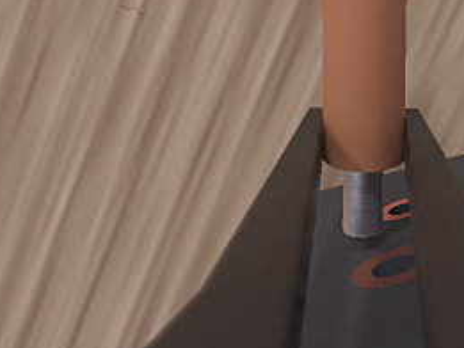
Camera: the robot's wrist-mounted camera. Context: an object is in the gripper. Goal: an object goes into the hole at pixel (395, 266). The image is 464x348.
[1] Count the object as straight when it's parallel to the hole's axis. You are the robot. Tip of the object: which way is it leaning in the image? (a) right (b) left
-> b
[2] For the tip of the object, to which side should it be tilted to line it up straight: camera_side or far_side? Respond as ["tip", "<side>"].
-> ["tip", "camera_side"]
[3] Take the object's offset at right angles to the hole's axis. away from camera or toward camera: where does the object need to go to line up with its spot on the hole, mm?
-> toward camera, 9.1 mm
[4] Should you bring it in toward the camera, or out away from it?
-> In toward the camera
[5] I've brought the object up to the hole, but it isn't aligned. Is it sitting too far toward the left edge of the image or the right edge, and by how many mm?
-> The left edge, 2.8 mm
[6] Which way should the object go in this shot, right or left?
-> It should go right.
